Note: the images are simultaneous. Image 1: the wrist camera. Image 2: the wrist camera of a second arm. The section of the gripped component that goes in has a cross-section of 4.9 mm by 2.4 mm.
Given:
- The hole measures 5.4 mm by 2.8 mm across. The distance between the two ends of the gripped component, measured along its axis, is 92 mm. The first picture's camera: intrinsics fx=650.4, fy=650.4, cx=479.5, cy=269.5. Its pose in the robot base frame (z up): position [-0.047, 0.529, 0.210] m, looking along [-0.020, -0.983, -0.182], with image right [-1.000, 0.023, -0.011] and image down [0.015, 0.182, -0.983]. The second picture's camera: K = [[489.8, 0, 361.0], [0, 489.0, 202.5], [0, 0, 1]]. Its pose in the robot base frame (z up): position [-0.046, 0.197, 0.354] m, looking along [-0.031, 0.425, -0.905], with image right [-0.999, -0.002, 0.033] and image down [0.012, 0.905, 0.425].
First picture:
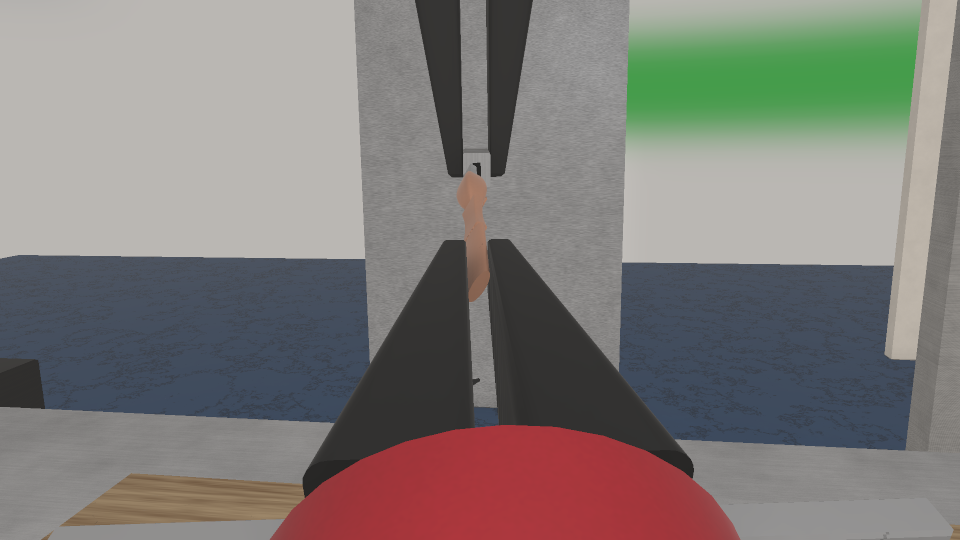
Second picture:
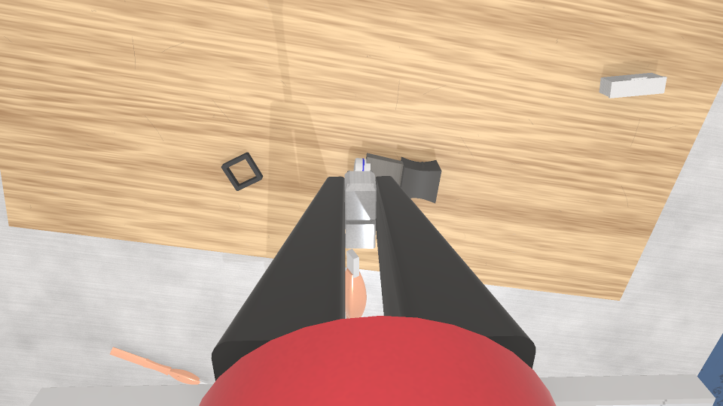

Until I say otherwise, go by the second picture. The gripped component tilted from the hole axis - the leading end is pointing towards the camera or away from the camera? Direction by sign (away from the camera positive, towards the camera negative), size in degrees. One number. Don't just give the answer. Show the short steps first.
Leading end at (352, 253)
30 mm back along its center line: (353, 305)
If it were straight, that would be at (353, 317)
The difference has a component of 10.3 px away from the camera
At about 1.74 px/mm, that's 10.3 / 1.74 = 5.9 mm
Its tail end leans asin(5.9 / 30) = 11° that way, so its leading end points towards the camera
Final answer: -11
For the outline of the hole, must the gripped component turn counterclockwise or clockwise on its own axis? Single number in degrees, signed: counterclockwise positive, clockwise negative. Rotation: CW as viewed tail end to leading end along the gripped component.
29
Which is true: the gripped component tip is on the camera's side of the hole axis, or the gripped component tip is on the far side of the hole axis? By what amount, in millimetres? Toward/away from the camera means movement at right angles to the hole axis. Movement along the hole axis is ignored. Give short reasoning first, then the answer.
Leading end at (352, 253), hole at (359, 238)
Gap along the axis ≈ 6.3 mm
Pushed straight in, it lands at (352, 239)
Its miss has a component of 1.1 px towards the camera
Scale that way ≈ 1.57 px/mm
Offset = 1.1 / 1.57 = 0.7 mm
Final answer: Camera's side, 0.7 mm
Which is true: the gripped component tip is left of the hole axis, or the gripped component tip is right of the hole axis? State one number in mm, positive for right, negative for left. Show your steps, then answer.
Leading end at (352, 253), hole at (359, 238)
Gap along the axis ≈ 6.3 mm
Pushed straight in, it lands at (352, 239)
Its miss has a component of 7.2 px left
Scale that way ≈ 2.84 px/mm
Offset = 7.2 / 2.84 = 2.5 mm
Final answer: -2.5
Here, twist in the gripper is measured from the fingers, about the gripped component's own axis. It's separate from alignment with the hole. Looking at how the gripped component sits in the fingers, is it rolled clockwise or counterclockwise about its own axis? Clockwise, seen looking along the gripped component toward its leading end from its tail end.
Clockwise
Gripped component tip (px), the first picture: (470, 170)
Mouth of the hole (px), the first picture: (476, 170)
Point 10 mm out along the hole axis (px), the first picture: (477, 173)
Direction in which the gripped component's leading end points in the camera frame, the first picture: [-0.04, -0.44, 0.90]
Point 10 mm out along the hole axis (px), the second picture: (359, 261)
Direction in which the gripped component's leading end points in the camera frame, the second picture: [0.00, -0.76, -0.65]
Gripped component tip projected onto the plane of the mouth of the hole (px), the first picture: (469, 168)
